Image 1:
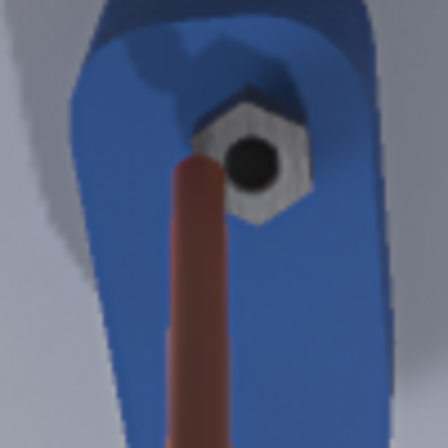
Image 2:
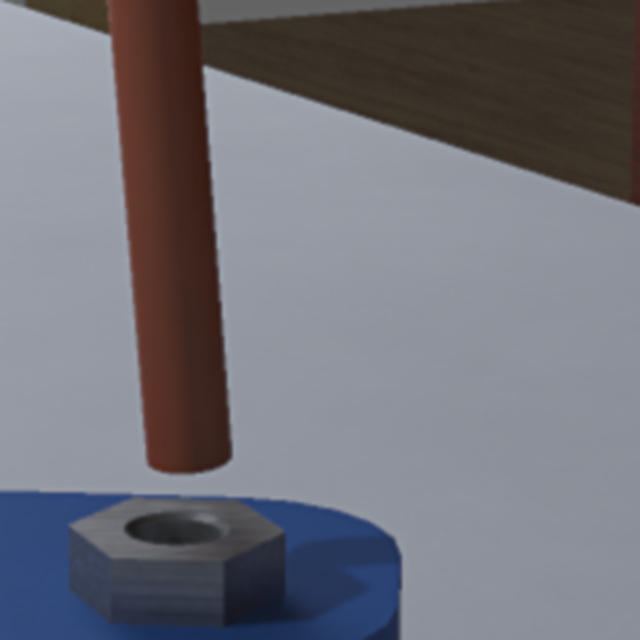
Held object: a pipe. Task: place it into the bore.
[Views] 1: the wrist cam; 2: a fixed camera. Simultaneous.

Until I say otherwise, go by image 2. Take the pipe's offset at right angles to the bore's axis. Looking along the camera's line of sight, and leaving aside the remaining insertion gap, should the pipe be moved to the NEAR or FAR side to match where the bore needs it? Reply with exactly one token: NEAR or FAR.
NEAR
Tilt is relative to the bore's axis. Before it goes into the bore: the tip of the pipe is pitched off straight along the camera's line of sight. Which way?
Away from the lens
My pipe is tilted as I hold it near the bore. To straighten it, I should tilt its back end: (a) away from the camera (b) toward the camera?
a
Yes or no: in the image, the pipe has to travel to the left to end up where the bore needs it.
Yes
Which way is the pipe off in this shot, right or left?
It's off to the right.
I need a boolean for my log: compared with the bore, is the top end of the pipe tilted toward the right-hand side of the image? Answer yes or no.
no
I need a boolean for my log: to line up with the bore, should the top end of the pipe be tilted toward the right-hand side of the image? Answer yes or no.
yes
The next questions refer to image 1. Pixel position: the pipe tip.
[199, 179]
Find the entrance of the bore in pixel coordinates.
[251, 165]
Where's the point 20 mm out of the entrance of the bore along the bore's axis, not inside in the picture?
[236, 251]
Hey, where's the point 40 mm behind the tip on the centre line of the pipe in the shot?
[199, 389]
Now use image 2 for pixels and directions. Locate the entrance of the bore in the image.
[176, 528]
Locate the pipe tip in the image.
[189, 457]
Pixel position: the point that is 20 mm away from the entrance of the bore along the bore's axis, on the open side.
[176, 240]
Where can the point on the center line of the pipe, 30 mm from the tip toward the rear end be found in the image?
[156, 39]
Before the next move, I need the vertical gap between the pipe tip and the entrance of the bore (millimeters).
3 mm
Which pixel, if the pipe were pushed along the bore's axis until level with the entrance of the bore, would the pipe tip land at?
[189, 502]
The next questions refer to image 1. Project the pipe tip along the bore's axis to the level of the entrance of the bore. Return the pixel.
[202, 166]
